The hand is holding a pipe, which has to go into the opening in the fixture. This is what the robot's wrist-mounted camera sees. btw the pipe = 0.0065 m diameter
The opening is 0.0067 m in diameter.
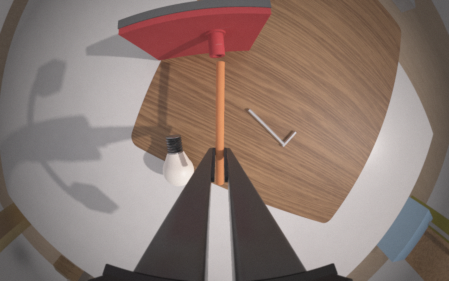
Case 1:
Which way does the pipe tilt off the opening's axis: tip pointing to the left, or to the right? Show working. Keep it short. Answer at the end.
Tip at (220, 62)
50 mm back along its center line: (219, 126)
If it were straight, that would be at (225, 125)
The difference has a component of 6.1 px to the left
At about 1.29 px/mm, that's 6.1 / 1.29 = 4.7 mm
Its back end leans asin(4.7 / 50) = 5° that way, so its tip points to the right
=> Right
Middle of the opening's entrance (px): (217, 56)
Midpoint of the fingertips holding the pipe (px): (219, 149)
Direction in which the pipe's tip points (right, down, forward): [0.01, -0.98, -0.17]
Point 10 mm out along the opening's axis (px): (218, 68)
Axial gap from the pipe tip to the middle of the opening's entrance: 4.1 mm
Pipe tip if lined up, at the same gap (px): (217, 61)
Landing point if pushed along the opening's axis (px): (219, 57)
